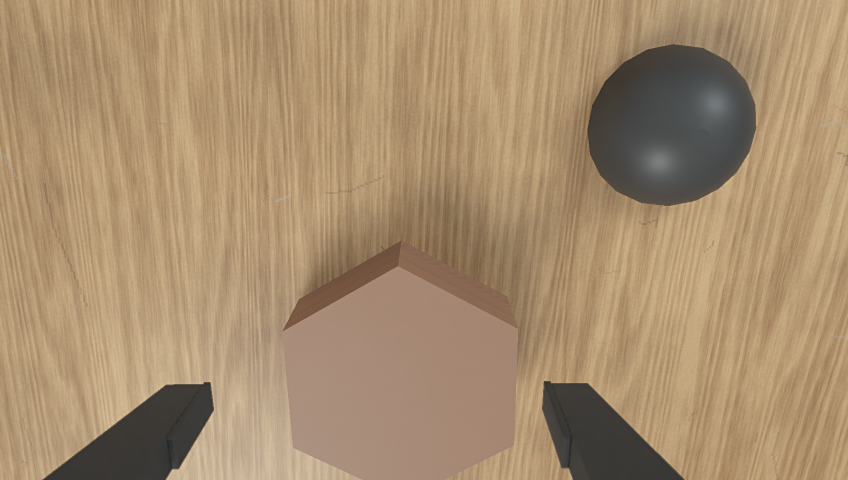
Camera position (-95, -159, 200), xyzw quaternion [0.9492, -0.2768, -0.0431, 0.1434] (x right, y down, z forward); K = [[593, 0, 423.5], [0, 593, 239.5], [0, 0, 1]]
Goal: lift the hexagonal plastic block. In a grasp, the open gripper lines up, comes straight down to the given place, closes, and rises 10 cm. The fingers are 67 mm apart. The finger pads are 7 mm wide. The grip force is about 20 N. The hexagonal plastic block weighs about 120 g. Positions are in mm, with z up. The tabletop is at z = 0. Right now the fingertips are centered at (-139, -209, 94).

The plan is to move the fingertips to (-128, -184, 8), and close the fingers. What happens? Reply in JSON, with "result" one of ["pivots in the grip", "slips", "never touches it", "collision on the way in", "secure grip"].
{"result": "never touches it"}

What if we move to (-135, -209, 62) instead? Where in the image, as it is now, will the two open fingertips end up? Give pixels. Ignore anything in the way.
(266, 321) and (530, 320)

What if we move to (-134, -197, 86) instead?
(208, 322) and (528, 321)
